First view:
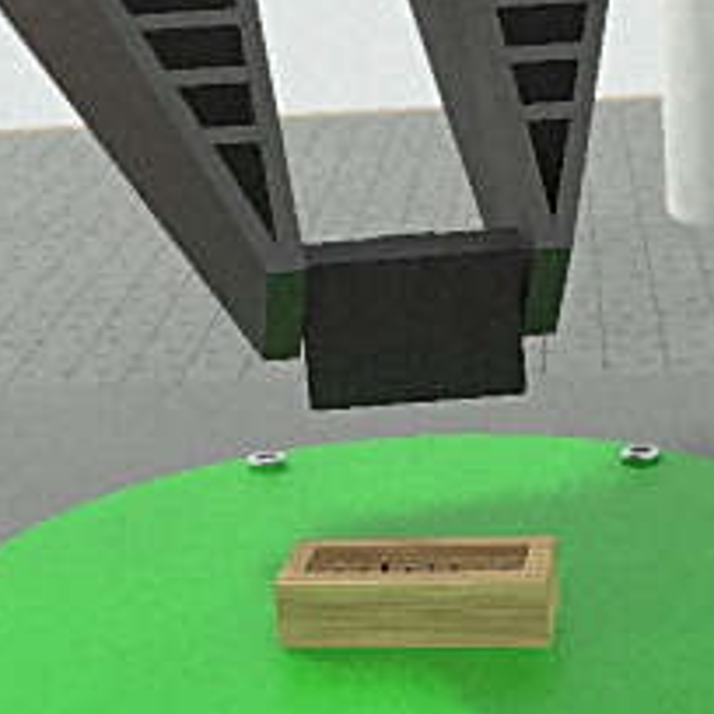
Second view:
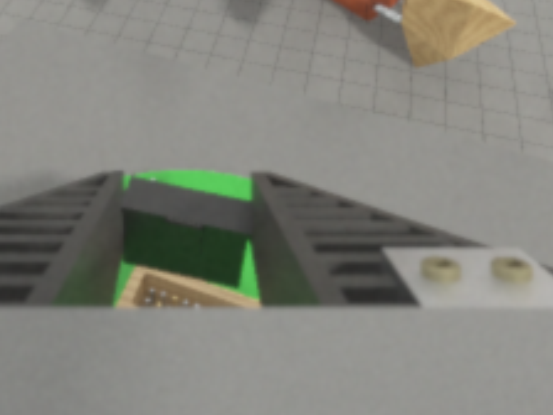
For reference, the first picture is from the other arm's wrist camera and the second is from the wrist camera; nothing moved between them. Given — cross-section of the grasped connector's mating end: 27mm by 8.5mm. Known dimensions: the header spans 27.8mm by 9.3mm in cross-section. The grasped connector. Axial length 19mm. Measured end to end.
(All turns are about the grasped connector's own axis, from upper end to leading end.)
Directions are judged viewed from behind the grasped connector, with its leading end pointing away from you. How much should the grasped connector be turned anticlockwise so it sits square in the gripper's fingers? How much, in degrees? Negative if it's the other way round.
12
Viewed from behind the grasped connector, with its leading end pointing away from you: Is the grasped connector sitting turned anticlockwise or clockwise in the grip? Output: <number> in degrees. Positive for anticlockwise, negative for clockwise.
-12
